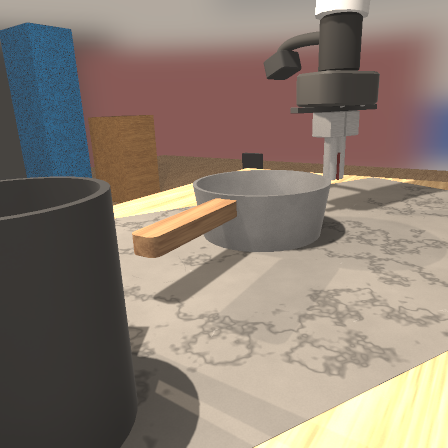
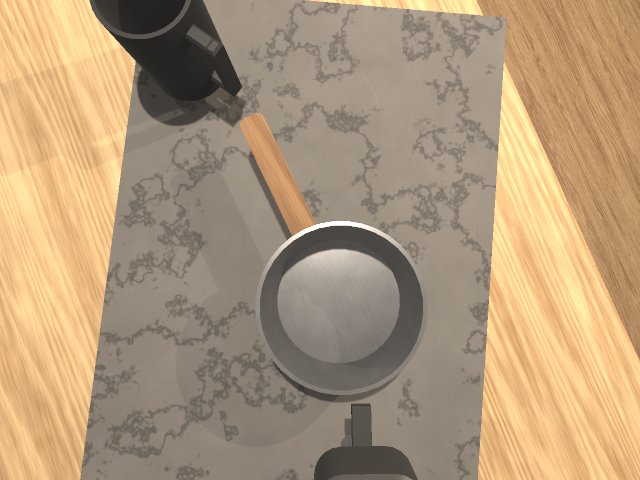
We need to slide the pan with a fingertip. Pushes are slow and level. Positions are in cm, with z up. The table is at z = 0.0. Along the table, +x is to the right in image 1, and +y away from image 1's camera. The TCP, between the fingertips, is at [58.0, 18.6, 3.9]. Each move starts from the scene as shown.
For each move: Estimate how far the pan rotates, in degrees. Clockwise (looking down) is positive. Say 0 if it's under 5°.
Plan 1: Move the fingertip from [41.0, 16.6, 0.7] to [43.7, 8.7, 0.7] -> -31
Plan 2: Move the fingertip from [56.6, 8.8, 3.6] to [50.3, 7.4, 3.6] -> 26
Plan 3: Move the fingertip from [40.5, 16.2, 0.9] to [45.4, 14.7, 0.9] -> 18
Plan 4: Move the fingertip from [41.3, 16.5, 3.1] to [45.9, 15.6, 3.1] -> 17
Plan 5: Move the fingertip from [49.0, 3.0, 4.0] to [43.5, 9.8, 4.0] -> 38
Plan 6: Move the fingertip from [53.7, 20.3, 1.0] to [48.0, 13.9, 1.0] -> -16
